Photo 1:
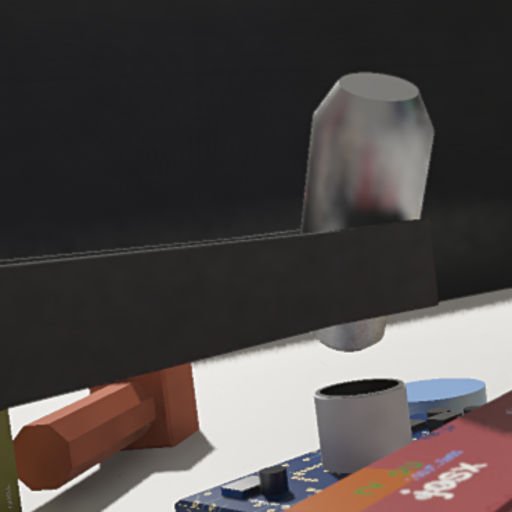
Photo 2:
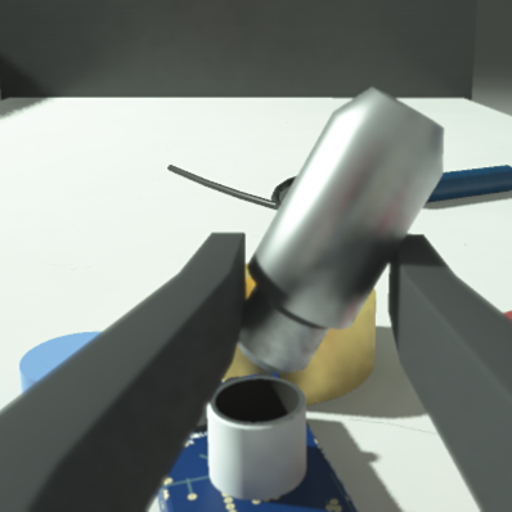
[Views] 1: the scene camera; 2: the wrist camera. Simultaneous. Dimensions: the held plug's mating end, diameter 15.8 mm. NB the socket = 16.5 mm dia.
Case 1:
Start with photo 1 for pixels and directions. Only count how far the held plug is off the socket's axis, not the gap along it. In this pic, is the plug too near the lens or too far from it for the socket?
Too near

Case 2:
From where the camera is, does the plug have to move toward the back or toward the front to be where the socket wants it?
back

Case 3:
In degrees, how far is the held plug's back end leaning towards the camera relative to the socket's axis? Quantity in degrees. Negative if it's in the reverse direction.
26

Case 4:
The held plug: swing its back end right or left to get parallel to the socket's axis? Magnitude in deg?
Left, 12°

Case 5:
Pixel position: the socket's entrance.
(359, 387)

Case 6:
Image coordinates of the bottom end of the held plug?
(344, 336)

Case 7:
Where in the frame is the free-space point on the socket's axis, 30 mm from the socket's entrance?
(342, 241)

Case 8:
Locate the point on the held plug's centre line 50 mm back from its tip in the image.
(376, 100)

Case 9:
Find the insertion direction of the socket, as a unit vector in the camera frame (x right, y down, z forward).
[0.12, 0.99, 0.05]

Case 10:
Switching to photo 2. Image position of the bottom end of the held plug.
(264, 353)

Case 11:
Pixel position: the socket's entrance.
(257, 399)

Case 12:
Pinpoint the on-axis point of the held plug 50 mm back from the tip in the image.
(400, 120)

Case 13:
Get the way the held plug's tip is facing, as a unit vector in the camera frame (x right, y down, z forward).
[-0.49, 0.85, 0.18]

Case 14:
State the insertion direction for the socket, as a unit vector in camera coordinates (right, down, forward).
[-0.01, 0.98, 0.21]

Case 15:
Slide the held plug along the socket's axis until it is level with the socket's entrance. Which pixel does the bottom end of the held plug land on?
(265, 407)

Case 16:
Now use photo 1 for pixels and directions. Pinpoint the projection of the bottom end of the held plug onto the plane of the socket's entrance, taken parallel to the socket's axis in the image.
(350, 391)
